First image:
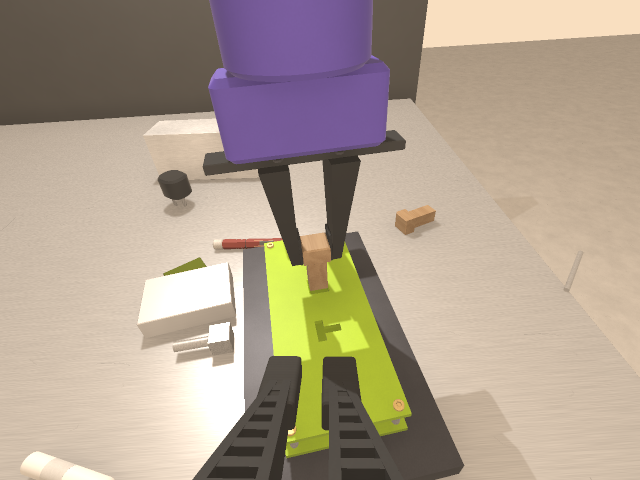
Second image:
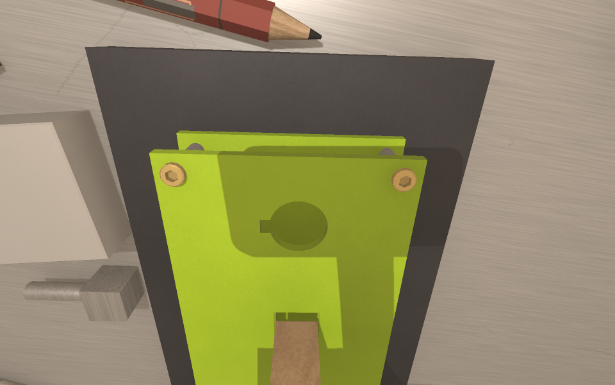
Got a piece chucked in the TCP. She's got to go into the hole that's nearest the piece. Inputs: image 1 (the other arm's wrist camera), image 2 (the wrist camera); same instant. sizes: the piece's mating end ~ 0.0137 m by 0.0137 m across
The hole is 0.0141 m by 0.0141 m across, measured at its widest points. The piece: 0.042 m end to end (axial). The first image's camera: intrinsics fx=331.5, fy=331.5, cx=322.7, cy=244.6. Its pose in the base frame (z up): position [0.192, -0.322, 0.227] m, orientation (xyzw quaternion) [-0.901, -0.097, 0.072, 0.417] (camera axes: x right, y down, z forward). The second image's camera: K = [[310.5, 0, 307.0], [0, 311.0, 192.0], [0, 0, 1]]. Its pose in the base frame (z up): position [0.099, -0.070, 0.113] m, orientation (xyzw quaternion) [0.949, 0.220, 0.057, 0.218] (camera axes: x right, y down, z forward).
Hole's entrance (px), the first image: [317, 285]
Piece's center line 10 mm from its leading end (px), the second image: [295, 361]
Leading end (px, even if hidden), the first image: [317, 283]
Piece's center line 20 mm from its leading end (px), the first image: [316, 264]
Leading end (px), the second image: [296, 334]
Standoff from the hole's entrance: 0.22 cm
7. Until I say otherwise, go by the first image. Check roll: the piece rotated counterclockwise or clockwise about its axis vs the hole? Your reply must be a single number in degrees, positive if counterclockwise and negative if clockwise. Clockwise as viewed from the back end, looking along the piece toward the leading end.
0
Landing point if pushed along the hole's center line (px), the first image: [317, 285]
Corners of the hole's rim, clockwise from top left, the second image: [275, 314], [317, 314], [315, 343], [276, 342]
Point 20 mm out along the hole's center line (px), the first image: [316, 267]
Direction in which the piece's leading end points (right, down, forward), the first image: [0.05, 0.77, 0.64]
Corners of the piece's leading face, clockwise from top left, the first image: [308, 279], [324, 276], [327, 288], [311, 290]
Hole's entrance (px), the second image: [296, 329]
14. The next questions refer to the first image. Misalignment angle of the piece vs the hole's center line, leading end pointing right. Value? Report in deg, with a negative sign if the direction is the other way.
0
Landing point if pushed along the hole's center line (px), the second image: [296, 329]
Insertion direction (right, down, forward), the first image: [0.05, 0.76, 0.64]
